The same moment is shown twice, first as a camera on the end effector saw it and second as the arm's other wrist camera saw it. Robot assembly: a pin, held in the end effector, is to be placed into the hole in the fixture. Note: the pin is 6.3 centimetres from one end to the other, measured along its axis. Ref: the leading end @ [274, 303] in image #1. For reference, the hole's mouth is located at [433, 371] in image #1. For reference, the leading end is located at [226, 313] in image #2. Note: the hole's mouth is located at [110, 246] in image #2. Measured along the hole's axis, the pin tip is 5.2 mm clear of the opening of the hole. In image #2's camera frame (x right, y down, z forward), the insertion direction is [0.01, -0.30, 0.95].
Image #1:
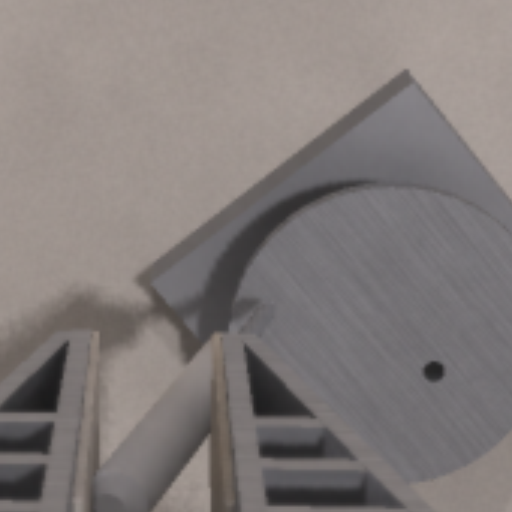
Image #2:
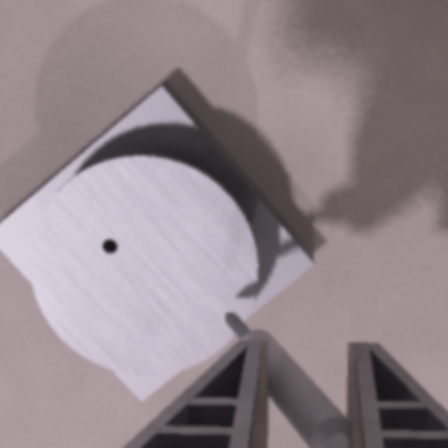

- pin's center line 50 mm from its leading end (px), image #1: [150, 458]
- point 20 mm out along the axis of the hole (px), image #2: [94, 277]
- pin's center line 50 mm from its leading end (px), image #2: [309, 411]
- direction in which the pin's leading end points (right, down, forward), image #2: [-0.29, -0.28, 0.92]
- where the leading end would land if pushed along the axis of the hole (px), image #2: [227, 304]
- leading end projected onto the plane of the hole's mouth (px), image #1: [272, 289]
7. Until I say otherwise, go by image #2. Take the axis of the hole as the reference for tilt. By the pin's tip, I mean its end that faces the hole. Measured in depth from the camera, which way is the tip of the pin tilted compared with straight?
Away from the camera
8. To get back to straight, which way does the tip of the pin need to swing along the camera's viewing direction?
Toward the camera
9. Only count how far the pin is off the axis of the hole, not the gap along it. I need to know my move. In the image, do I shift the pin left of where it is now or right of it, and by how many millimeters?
Left of it, 24.4 mm
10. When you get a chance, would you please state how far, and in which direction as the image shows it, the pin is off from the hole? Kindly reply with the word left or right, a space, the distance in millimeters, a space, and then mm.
right 24.4 mm
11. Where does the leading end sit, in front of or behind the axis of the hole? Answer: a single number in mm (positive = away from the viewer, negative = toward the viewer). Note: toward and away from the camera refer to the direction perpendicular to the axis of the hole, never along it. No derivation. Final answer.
4.0
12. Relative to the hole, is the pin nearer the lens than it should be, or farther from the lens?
Farther
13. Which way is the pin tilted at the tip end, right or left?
Left
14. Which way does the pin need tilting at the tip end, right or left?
Right
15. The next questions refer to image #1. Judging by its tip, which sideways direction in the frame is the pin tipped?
Right
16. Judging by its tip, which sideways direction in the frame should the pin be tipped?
Left
